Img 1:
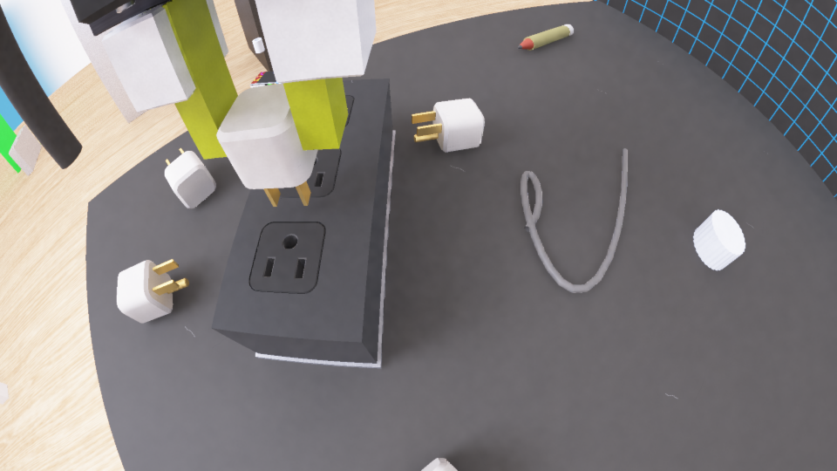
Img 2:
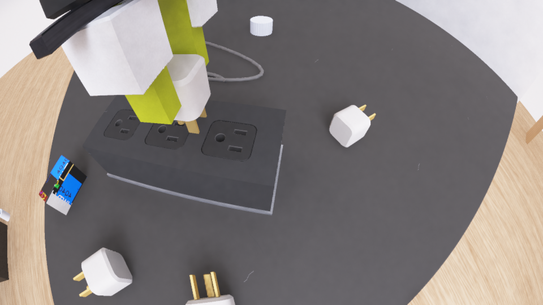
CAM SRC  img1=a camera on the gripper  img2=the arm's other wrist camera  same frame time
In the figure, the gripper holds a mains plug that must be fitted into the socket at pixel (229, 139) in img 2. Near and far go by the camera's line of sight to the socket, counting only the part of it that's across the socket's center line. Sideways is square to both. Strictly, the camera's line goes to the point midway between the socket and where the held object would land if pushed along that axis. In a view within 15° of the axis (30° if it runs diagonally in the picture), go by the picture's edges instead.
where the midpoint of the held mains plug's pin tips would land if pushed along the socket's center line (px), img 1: (301, 203)

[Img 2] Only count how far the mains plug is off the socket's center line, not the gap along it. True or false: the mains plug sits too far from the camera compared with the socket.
True
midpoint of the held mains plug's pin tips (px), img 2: (190, 123)
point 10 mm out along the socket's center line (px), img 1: (277, 241)

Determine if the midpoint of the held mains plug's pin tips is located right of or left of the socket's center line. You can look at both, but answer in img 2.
left

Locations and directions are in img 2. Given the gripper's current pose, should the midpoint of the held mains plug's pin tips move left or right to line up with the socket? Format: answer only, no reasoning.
right
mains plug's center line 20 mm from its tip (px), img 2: (182, 98)
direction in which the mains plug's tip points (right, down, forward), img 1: [0.00, 0.52, 0.85]
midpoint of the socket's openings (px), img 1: (286, 255)
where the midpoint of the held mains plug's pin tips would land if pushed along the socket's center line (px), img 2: (193, 132)
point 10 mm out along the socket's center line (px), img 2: (227, 128)

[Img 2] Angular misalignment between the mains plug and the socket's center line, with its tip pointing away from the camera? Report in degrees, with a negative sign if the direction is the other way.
0
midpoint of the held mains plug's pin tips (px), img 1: (295, 189)
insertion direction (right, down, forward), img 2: [-0.05, 0.56, 0.83]
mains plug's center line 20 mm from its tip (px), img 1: (279, 153)

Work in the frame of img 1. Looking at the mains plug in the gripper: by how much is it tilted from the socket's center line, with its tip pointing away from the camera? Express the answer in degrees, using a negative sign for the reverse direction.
0
